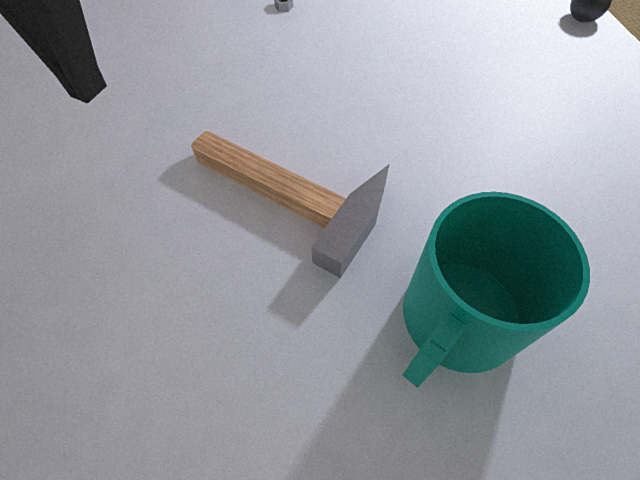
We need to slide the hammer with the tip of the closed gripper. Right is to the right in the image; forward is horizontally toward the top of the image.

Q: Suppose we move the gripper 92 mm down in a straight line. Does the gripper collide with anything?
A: No
